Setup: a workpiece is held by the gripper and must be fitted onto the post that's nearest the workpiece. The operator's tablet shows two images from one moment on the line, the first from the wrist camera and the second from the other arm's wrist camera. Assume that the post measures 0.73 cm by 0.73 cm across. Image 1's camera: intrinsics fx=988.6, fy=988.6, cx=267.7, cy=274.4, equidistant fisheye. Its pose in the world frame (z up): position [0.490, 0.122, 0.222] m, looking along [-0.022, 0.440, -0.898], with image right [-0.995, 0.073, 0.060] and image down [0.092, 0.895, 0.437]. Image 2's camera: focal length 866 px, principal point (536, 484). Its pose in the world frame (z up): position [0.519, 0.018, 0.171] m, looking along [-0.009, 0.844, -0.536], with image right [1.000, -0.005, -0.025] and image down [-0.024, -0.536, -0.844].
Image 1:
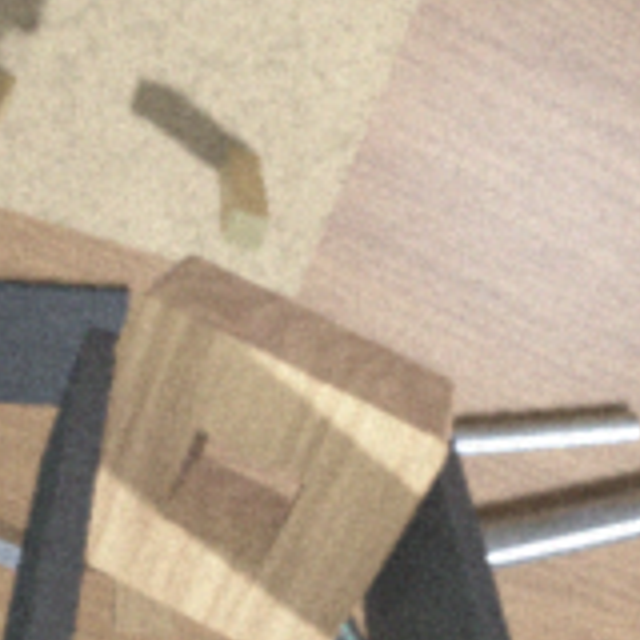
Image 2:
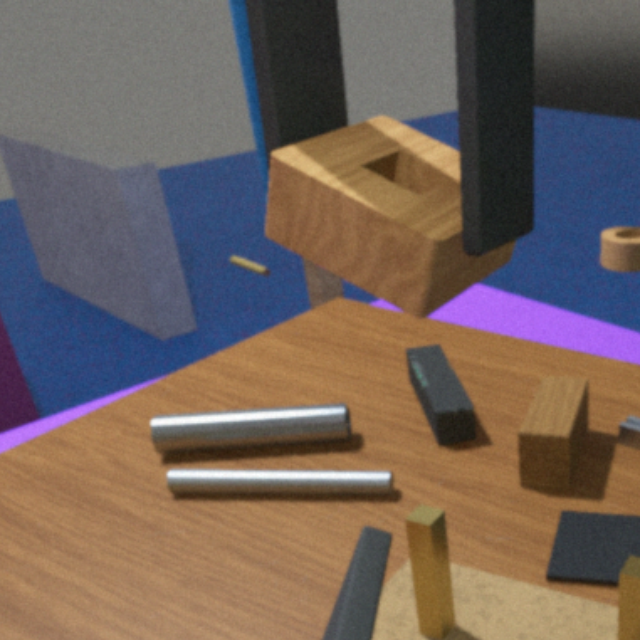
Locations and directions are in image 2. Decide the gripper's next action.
Swing the workpiece's back end 15° left and 12° to the far side, pivoting on its leading end. Then guide it straight on.
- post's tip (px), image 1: (245, 231)
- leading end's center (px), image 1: (266, 437)
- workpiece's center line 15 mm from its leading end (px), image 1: (234, 493)
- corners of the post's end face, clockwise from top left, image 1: (234, 208), (270, 220), (257, 253), (221, 241)
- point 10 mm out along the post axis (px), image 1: (247, 253)
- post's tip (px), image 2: (424, 514)
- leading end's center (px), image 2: (394, 248)
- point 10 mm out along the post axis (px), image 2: (421, 480)
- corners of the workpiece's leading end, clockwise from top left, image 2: (260, 235), (372, 187), (513, 259), (421, 322)
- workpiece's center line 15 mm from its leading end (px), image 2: (407, 180)
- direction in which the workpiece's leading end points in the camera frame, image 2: [-0.27, 0.72, 0.64]
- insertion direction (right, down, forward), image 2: [0.03, 0.84, 0.54]
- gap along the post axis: 67.4 mm
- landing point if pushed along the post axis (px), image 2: (425, 514)
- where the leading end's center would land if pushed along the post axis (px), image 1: (245, 231)
